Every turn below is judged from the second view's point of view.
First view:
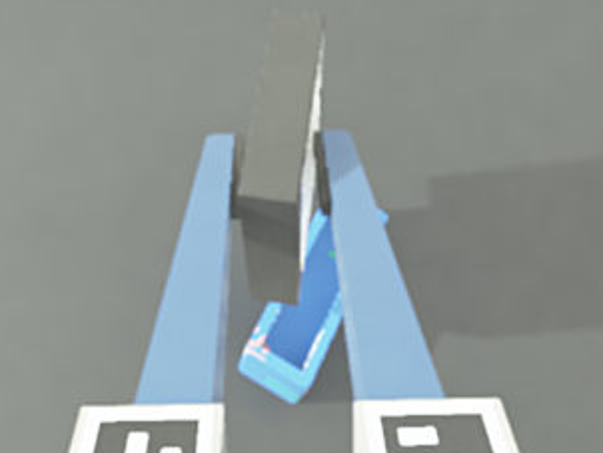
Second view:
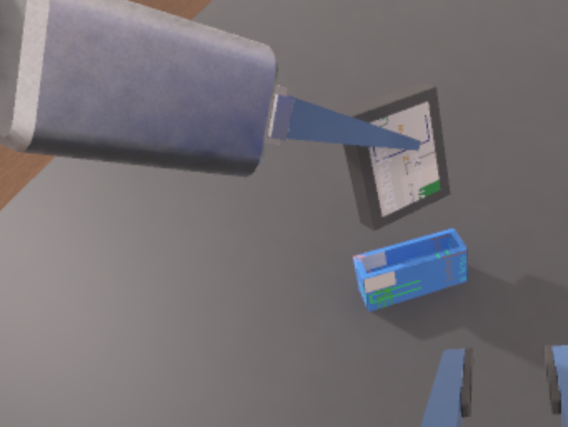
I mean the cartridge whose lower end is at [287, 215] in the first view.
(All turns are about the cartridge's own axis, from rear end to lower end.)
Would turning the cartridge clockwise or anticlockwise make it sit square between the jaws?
Anticlockwise
